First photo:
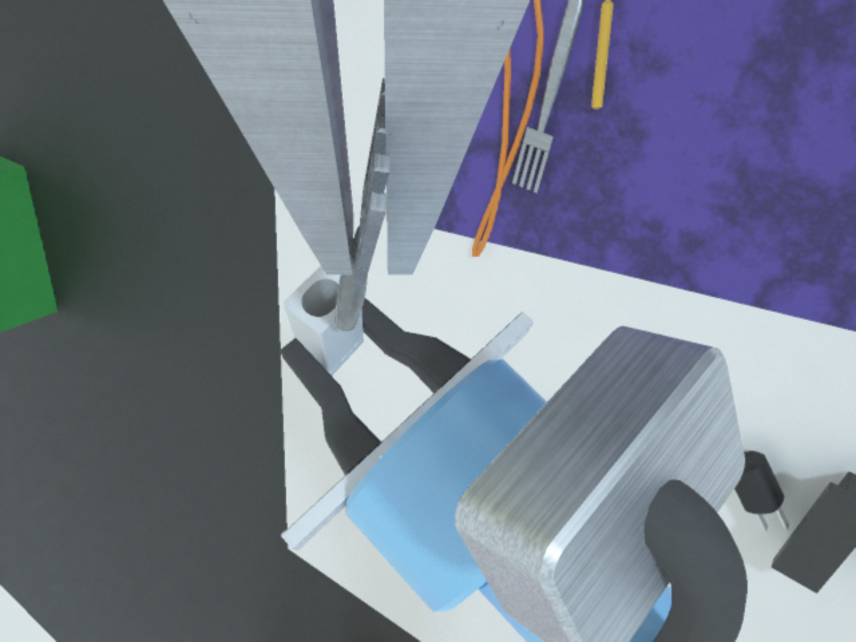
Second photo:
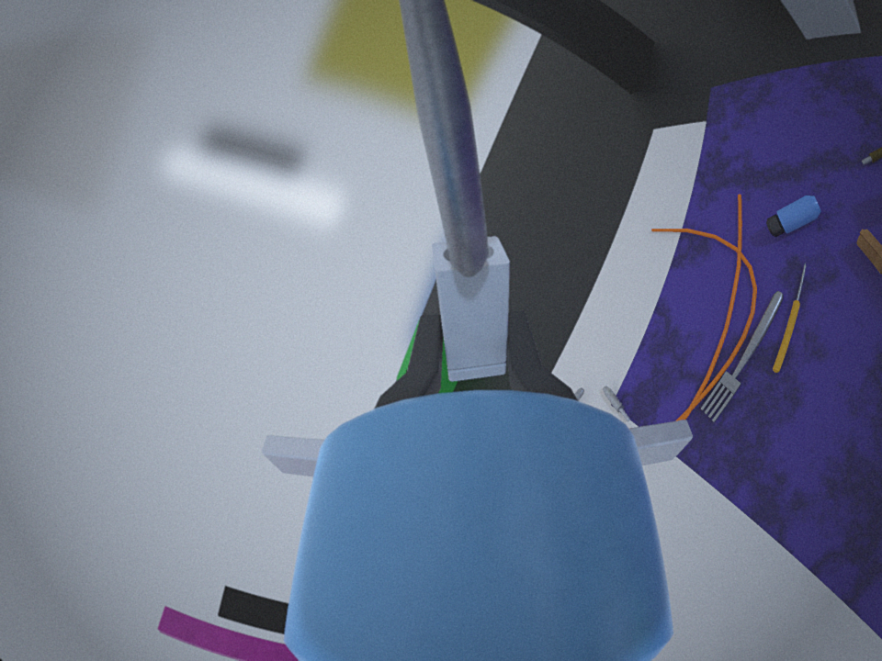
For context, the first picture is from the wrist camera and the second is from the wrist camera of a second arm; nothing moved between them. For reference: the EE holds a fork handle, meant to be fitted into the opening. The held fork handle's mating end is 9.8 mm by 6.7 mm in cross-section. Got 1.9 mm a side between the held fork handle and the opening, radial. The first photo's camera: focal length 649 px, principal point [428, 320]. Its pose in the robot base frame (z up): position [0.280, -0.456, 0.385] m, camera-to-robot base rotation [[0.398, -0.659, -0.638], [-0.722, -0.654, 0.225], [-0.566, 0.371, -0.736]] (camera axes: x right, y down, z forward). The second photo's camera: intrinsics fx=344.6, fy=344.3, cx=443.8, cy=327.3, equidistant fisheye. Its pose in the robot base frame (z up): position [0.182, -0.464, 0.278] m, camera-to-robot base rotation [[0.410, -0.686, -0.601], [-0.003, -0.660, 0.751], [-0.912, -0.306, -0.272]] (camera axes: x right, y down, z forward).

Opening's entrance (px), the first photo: [322, 297]
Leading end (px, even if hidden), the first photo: [345, 317]
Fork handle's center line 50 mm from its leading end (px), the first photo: [355, 274]
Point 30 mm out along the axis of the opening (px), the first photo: [312, 249]
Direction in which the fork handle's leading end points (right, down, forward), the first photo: [-0.17, 0.19, 0.97]
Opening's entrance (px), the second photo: [468, 252]
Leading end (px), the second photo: [471, 269]
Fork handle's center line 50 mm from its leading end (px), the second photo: [432, 51]
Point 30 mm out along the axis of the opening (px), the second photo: [460, 140]
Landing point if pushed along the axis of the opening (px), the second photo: [472, 272]
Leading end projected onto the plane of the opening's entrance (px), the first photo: [345, 319]
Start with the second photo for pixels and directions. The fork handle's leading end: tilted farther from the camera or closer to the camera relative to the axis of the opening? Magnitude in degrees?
Farther, 12°
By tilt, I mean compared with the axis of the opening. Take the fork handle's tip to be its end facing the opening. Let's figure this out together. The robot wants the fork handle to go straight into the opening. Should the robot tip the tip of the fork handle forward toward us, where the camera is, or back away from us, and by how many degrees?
Forward toward us, 12 degrees.
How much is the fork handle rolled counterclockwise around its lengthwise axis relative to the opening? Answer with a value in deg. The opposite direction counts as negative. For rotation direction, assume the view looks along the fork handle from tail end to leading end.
+36
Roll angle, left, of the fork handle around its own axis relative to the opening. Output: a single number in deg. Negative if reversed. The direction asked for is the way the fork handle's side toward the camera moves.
-36
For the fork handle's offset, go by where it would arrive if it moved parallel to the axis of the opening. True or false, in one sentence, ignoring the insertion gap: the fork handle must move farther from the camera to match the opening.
True, it must move farther from the camera.
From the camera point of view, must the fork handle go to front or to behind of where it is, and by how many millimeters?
To behind, 10.3 mm
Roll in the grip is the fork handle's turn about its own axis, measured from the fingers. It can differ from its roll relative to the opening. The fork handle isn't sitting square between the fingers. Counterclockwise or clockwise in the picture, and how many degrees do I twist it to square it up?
Counterclockwise, 5°
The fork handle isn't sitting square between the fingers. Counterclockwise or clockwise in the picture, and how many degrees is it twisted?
Clockwise, 5°
